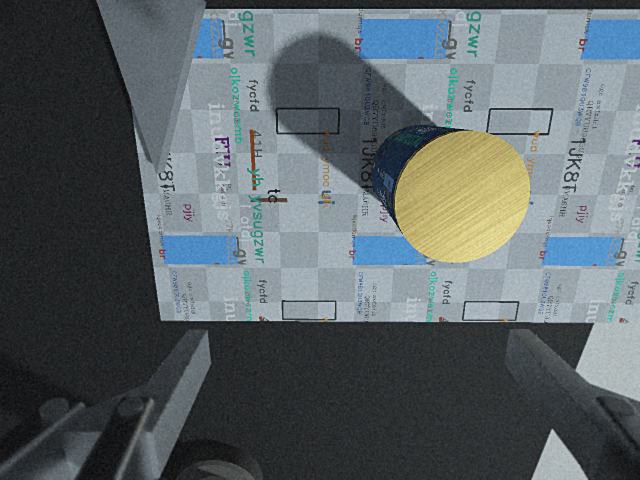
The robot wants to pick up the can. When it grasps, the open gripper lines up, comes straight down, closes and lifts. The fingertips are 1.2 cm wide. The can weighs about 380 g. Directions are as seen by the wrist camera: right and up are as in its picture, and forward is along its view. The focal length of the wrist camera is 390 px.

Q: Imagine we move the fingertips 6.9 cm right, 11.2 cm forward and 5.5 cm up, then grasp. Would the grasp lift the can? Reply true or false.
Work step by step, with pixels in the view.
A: Open fingertips: [386, 196] and [533, 195]
Their height above the table: 10.2 cm
Way in: clear.
The fingers overlap it by 0.8 cm from their tips.
Width at the pads: 7.3 cm
Once gripped, the pads press on it head-on.
Weight: about 380 g
Center of mass: [434, 183], 0.1 cm horizontally from the middle of where it's gripped
The pads can hold that.
Answer: true
